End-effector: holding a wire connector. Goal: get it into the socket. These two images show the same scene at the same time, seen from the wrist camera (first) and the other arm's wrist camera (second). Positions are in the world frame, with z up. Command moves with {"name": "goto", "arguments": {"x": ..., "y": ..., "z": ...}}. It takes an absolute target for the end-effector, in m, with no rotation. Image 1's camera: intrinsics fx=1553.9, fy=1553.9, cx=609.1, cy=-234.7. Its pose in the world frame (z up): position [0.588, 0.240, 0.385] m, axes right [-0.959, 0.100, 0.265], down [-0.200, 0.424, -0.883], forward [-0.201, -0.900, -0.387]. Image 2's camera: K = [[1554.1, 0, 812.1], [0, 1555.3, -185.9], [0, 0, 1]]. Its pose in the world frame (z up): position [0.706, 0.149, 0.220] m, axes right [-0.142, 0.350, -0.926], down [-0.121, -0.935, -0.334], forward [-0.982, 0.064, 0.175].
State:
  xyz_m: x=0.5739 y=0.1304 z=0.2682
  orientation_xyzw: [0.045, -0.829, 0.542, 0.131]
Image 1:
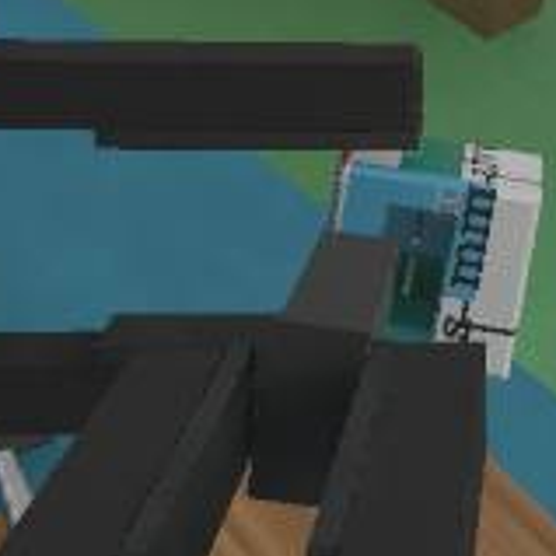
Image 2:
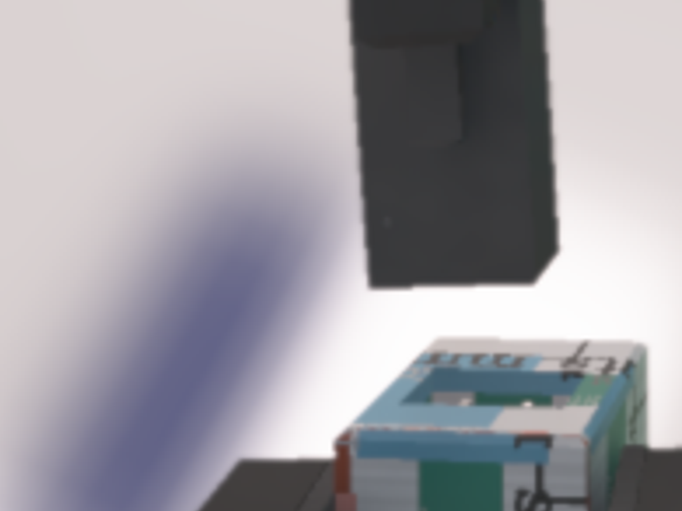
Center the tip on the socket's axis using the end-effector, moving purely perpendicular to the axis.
{"name": "goto", "arguments": {"x": 0.5684, "y": 0.1313, "z": 0.2680}}
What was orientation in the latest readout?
[0.045, -0.829, 0.542, 0.131]
